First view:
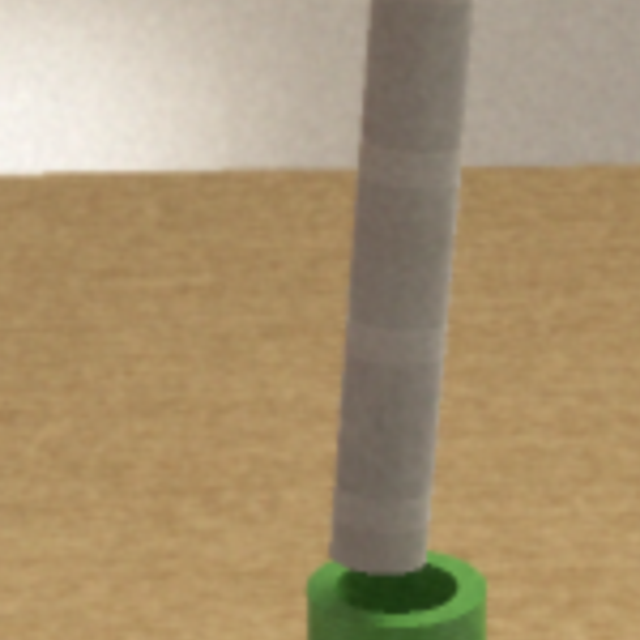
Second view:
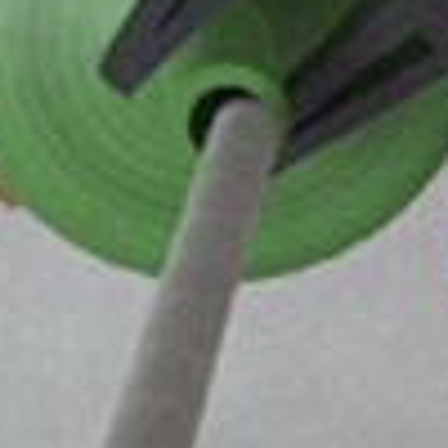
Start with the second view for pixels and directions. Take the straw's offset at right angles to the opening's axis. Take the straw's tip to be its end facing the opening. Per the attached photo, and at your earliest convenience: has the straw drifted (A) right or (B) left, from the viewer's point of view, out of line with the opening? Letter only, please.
A
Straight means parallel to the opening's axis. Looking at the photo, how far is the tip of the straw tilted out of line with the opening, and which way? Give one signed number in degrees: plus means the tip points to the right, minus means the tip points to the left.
7°
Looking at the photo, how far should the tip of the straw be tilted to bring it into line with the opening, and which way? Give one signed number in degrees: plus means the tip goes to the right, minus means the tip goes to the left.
-7°
